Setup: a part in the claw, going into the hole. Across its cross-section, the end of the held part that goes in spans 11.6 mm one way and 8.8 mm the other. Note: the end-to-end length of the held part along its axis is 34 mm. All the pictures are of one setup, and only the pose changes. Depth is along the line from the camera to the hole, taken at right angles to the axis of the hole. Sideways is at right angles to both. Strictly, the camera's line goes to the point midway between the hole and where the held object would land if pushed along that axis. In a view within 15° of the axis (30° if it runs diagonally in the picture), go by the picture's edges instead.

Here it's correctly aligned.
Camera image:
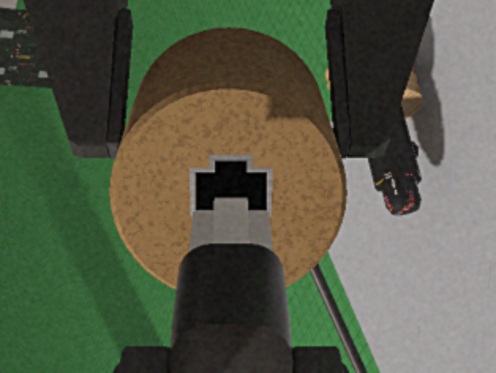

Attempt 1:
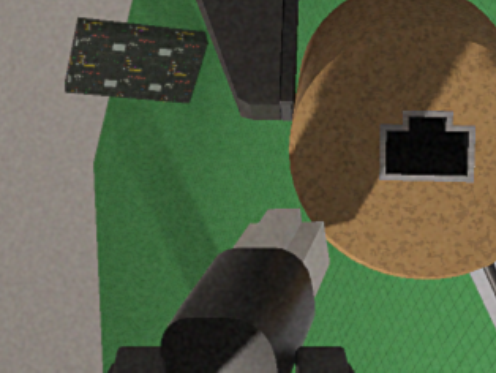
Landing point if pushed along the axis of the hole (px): (290, 233)

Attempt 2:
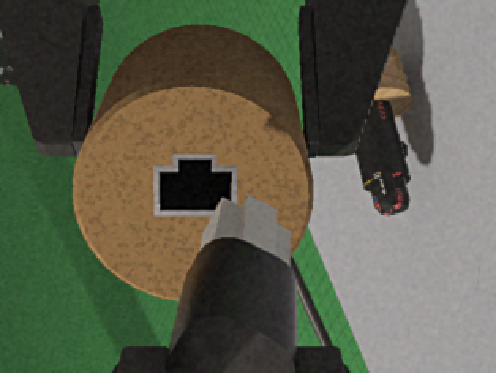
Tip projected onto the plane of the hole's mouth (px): (245, 197)

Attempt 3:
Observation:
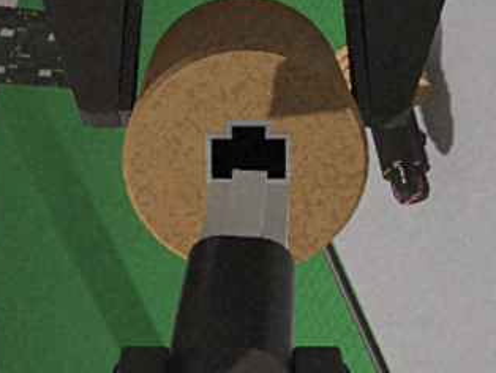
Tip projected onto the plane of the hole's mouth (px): (248, 169)

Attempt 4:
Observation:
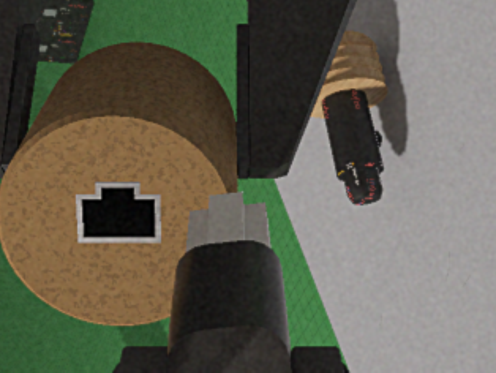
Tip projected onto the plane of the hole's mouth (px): (230, 194)

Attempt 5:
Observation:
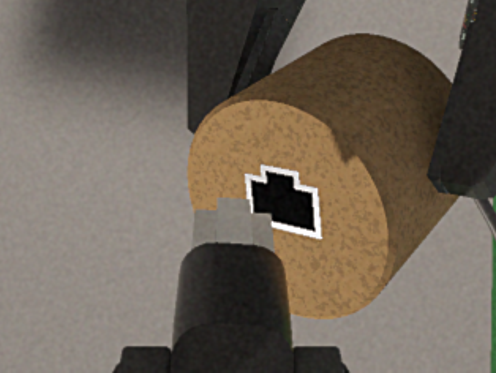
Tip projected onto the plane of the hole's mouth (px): (275, 194)

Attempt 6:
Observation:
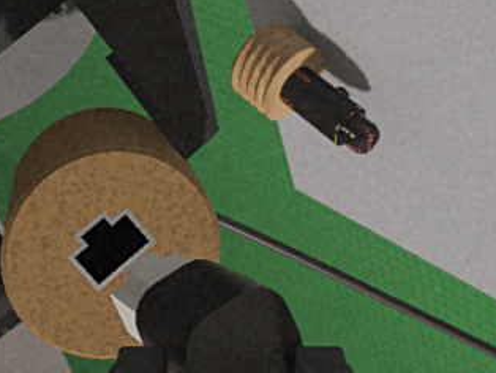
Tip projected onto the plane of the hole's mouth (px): (135, 230)

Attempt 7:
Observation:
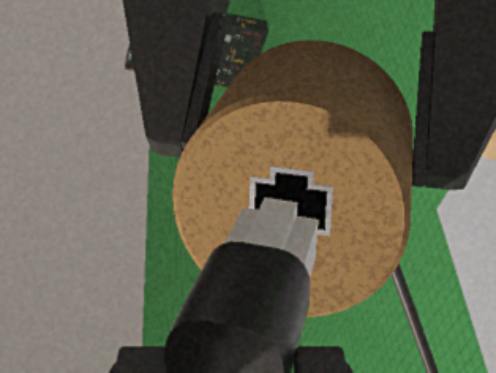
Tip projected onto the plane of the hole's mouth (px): (291, 197)
